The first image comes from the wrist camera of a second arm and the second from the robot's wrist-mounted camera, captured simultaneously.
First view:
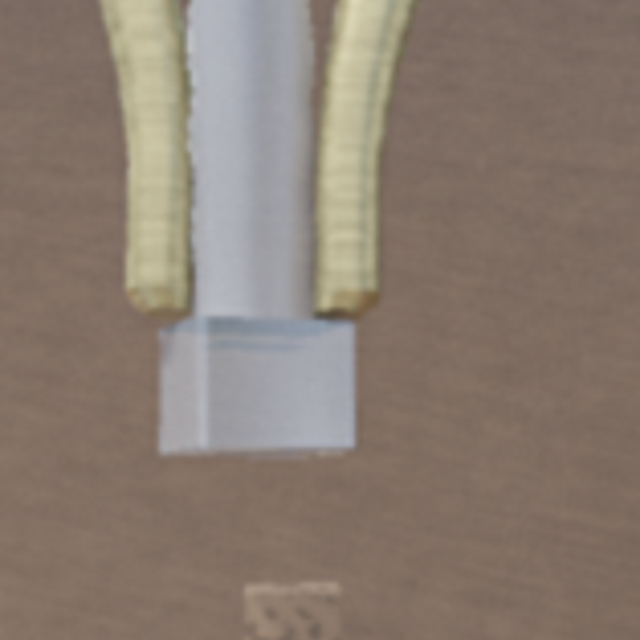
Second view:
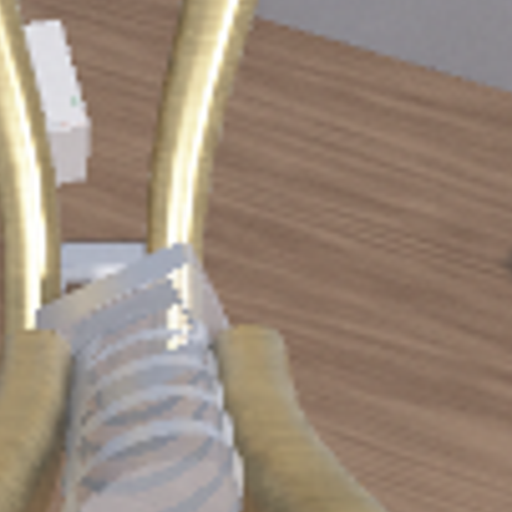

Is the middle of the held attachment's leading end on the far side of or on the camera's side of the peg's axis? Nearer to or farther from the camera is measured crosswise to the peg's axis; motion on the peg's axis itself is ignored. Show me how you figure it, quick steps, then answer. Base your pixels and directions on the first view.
Leading end at (258, 453), peg at (292, 588)
Gap along the axis ≈ 16.6 mm
Pushed straight on, it lands at (261, 592)
Its miss has a component of 4.0 px towards the camera
Scale that way ≈ 1.5 px/mm
Offset = 4.0 / 1.5 = 2.7 mm
Final answer: camera's side
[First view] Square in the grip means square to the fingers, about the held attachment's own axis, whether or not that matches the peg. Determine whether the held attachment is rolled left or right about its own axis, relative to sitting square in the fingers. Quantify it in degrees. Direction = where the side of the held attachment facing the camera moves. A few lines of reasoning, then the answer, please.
Across its leading end, its midline runs from (180, 452) to (332, 453)
Square in the fingers, that would run from (175, 454) to (340, 452)
So it's rolled about 25° right
Final answer: 25° right
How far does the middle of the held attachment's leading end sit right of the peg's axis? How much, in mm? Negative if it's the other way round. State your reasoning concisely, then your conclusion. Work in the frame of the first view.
Leading end at (258, 453), peg at (292, 588)
Gap along the axis ≈ 16.6 mm
Pushed straight on, it lands at (261, 592)
Its miss has a component of 31.4 px left
Scale that way ≈ 8.27 px/mm
Offset = 31.4 / 8.27 = 3.8 mm
Final answer: -3.8
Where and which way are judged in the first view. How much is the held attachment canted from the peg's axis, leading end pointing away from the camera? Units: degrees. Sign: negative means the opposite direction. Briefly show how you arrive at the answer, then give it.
If it were straight, the held attachment would be seen about 85° from end-on
It's seen about 93° from end-on
Its rear end leans 93 - 85 = 8° away from the camera, so its leading end points towards the camera
Final answer: -8
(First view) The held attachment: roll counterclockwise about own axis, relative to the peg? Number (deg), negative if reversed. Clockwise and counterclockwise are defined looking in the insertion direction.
25
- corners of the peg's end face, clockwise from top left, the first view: (246, 584), (338, 582), (340, 592), (244, 593)
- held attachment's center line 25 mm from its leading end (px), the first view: (254, 239)
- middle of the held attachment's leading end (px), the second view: (136, 330)
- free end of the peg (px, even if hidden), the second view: (103, 339)
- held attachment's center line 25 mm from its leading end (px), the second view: (141, 389)
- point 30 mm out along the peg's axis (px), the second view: (103, 369)
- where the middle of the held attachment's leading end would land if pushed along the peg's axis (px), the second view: (133, 316)
